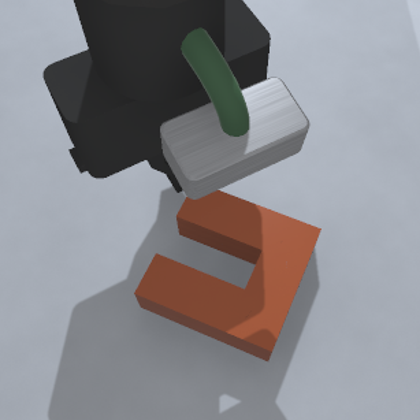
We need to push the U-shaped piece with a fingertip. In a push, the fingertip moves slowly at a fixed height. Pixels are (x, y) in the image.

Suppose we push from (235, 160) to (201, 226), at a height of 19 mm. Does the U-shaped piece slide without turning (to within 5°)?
No
